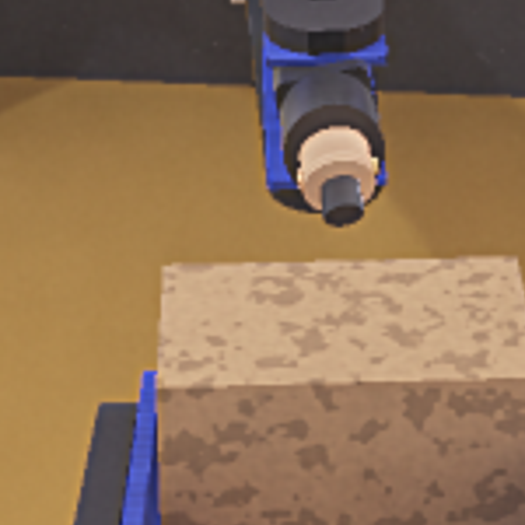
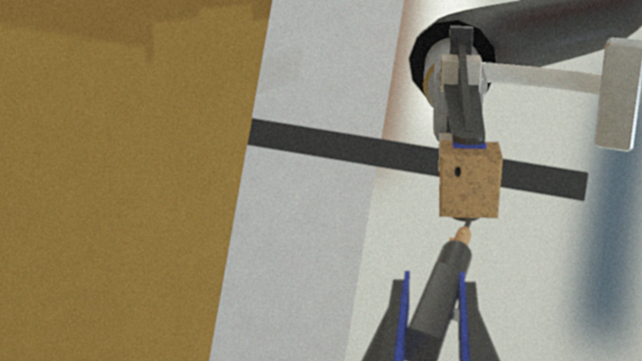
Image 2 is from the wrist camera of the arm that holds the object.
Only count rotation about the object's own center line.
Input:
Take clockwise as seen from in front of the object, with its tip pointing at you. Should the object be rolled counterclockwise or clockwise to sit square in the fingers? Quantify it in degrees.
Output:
clockwise, 11°
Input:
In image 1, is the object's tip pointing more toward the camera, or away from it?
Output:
toward
